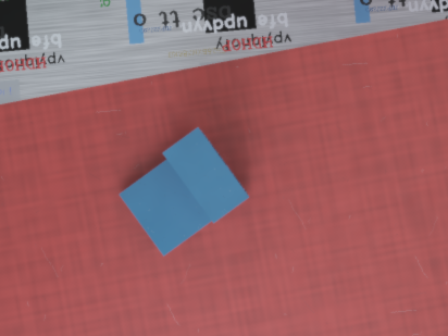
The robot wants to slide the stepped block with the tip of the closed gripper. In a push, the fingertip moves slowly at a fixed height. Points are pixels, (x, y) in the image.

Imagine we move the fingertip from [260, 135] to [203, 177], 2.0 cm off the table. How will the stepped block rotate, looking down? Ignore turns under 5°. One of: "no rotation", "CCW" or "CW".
no rotation
